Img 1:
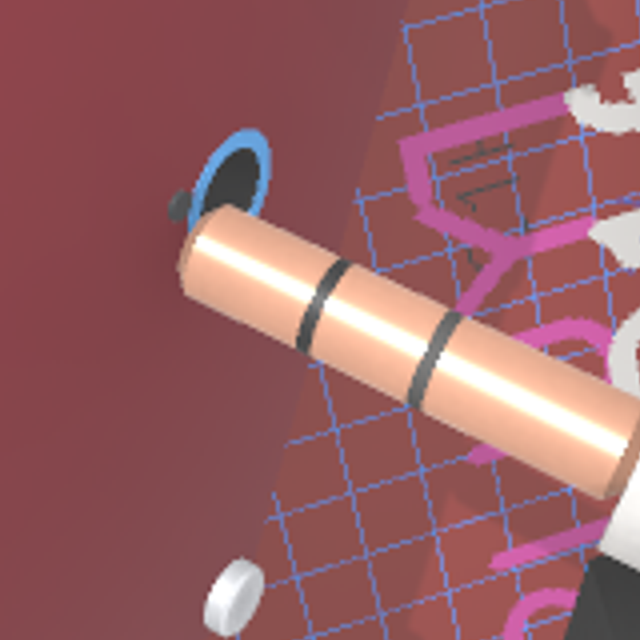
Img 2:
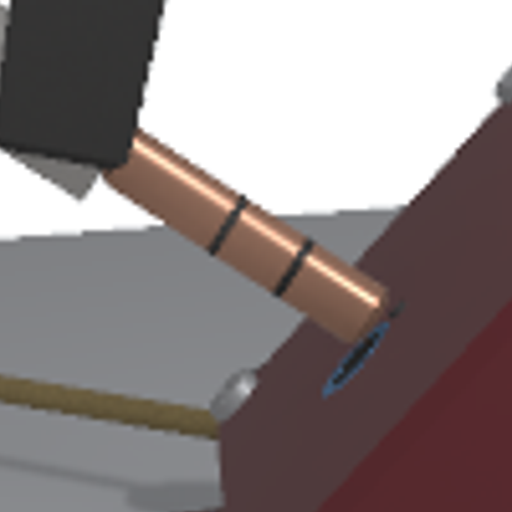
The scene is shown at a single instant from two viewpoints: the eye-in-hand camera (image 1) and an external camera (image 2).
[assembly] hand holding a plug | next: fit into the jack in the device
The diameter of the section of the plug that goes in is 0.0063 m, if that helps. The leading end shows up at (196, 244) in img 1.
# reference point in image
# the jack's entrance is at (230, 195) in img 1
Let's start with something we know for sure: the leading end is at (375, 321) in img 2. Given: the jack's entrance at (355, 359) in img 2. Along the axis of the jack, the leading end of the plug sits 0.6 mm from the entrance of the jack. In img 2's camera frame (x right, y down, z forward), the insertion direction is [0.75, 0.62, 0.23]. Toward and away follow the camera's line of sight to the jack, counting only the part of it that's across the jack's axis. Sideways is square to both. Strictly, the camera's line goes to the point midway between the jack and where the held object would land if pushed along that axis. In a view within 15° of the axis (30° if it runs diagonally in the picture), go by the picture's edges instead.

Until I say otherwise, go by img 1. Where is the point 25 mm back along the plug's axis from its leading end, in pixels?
(559, 419)
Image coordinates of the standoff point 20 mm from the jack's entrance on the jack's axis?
(504, 308)
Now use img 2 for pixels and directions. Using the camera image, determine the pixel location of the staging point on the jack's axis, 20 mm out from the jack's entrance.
(200, 221)
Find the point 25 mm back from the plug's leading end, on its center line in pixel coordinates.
(157, 179)
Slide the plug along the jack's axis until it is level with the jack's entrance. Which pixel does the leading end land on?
(379, 325)
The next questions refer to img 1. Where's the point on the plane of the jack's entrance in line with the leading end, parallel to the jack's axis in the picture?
(189, 241)
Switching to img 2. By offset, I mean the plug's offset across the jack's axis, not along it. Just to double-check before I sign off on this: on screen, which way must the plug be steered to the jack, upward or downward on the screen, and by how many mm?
Downward, 4 mm
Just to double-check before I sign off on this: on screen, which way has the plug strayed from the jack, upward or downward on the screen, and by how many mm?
Upward, 4 mm
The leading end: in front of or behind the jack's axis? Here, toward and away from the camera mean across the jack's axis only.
Behind
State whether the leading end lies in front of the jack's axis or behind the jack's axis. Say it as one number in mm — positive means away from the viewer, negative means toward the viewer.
2
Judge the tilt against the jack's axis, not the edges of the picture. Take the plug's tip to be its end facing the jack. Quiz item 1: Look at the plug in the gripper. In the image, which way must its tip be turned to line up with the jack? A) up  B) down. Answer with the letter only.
B
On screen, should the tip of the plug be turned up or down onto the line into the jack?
down
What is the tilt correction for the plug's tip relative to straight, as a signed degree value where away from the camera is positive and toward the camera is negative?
+7°
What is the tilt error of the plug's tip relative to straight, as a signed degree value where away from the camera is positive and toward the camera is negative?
-7°
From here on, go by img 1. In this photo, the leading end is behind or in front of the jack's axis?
In front
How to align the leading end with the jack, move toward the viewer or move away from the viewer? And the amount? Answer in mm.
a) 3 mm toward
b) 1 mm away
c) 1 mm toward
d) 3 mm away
d
